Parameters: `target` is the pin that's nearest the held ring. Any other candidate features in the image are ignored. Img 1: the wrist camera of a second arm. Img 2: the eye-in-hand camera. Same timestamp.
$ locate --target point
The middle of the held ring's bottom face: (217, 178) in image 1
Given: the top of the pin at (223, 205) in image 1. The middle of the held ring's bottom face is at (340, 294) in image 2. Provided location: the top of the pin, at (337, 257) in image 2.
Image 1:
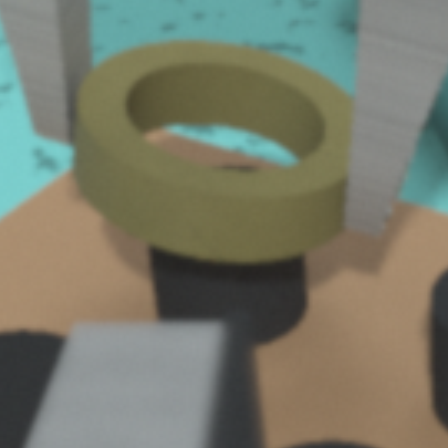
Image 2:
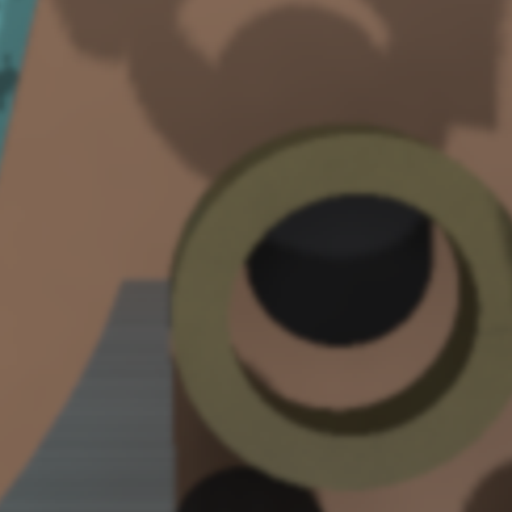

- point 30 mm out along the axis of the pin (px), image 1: (205, 25)
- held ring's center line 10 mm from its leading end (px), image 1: (225, 120)
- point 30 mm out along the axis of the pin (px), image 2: (321, 325)
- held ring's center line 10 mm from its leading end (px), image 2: (353, 314)
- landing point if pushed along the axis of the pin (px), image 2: (343, 280)
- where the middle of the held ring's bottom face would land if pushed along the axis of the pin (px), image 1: (220, 216)
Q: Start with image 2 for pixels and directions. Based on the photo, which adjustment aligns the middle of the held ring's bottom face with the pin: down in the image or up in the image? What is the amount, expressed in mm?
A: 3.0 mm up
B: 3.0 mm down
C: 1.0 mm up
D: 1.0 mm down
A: A
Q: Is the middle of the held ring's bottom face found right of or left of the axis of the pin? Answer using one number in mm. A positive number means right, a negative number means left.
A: 0.8
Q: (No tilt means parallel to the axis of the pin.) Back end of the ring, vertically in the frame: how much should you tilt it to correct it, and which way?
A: 2.3°, down
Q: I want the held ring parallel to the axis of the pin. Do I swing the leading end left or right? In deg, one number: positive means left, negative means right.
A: -11.7
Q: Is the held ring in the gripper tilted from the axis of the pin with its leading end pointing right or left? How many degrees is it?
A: 11.7° left
